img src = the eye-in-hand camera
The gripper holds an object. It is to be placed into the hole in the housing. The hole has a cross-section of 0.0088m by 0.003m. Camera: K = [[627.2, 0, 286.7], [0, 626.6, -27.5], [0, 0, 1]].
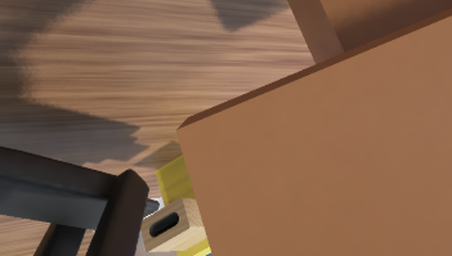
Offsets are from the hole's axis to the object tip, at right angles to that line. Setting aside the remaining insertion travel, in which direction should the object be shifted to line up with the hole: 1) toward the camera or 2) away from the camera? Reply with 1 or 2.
1
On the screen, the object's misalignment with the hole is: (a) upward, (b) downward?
(a) upward
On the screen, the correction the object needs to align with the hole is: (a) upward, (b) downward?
(b) downward
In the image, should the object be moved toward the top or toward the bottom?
Bottom
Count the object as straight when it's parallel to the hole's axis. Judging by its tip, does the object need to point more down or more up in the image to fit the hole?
up
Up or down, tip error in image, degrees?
Down 6°
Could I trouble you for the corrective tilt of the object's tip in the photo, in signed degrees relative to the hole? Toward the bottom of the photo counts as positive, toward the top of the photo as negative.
-6°
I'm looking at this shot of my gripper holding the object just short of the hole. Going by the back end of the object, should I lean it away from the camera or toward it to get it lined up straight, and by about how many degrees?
Toward the camera, 3°
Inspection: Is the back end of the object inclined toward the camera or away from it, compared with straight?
The back end is inclined 3° away from the camera.
